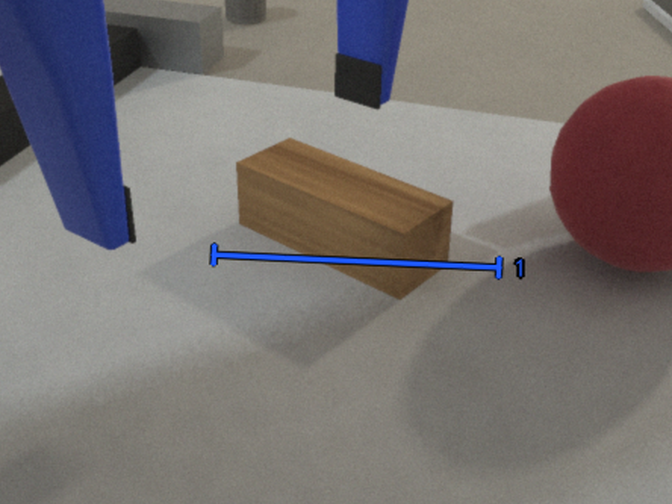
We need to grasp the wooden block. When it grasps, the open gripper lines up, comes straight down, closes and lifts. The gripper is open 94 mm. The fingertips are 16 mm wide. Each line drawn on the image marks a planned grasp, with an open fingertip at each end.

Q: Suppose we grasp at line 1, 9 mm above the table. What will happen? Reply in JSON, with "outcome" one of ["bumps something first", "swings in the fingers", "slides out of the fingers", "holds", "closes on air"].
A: {"outcome": "slides out of the fingers"}
